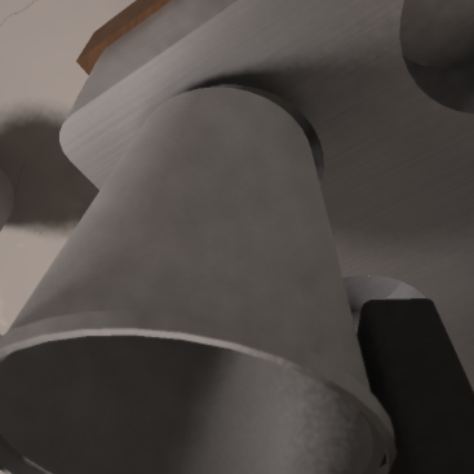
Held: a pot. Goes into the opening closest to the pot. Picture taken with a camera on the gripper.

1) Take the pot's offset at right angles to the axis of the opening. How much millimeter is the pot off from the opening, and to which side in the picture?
1.1 mm to the left
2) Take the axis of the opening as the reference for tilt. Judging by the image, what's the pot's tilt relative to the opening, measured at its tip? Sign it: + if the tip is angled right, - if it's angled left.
5°
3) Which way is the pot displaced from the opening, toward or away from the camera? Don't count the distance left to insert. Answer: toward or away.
toward
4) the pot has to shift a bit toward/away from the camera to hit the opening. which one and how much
away, 4.5 mm
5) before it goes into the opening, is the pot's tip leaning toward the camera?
yes
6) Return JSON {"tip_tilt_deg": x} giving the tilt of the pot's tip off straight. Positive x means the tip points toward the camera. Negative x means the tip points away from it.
{"tip_tilt_deg": 4}
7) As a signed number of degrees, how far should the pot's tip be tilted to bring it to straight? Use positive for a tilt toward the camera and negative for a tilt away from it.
-4°
